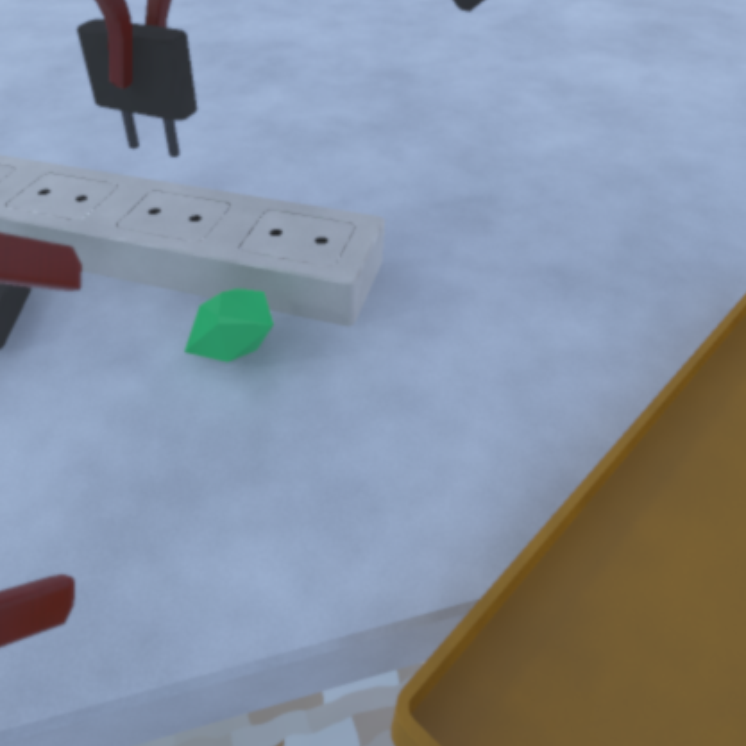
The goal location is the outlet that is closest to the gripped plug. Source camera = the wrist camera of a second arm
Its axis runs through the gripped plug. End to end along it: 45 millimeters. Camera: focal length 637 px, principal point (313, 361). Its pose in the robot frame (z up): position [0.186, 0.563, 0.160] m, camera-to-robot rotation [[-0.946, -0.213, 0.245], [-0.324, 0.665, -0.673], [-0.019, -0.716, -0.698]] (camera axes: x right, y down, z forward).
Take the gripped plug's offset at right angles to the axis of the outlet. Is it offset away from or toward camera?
Away
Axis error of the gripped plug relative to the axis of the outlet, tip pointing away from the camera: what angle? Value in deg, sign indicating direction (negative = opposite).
0
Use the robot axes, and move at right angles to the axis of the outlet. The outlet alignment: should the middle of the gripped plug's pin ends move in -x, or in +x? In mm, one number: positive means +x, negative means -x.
-7
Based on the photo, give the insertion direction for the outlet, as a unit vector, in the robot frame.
[0.00, 0.00, -1.00]
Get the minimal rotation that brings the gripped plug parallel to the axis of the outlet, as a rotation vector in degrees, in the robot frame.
[-1, 0, 0]
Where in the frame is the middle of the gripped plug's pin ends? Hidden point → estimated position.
(154, 151)
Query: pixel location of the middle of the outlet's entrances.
(174, 214)
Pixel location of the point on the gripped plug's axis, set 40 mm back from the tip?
(133, 43)
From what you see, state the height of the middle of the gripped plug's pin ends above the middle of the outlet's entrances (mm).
25 mm
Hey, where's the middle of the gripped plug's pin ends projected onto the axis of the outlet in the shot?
(163, 159)
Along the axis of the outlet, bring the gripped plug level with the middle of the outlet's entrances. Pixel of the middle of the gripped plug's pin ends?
(165, 206)
